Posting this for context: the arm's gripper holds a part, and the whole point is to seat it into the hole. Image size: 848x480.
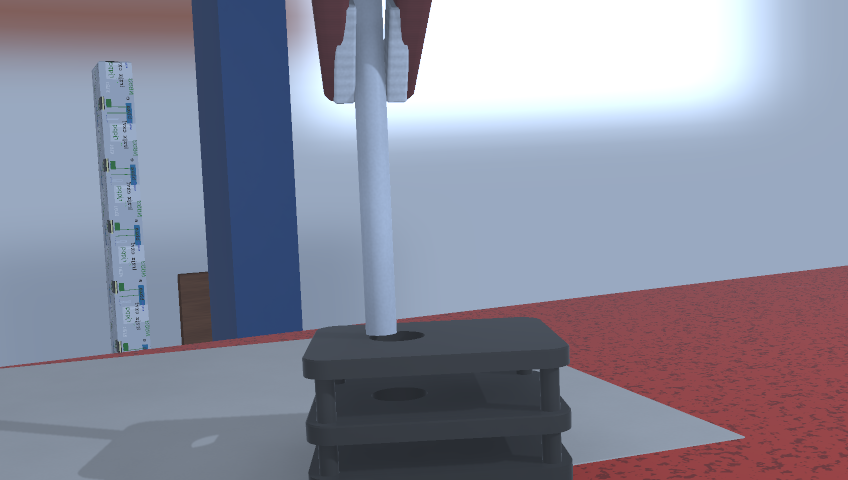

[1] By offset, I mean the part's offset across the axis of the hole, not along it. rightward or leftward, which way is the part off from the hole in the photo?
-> leftward
